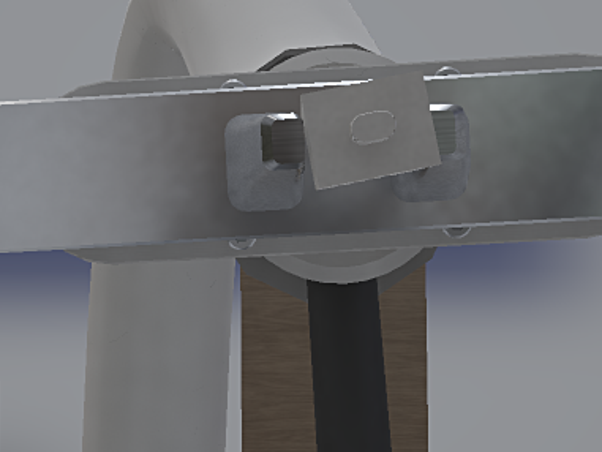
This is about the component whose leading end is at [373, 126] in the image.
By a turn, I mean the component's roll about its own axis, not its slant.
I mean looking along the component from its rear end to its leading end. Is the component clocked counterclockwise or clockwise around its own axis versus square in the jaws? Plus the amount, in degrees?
Clockwise, 8.2 degrees

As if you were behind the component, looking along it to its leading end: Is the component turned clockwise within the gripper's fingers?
Yes

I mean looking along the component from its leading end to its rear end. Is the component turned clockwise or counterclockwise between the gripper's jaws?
Counterclockwise

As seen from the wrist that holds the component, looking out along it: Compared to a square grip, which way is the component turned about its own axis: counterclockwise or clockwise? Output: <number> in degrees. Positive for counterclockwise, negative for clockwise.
-8.2
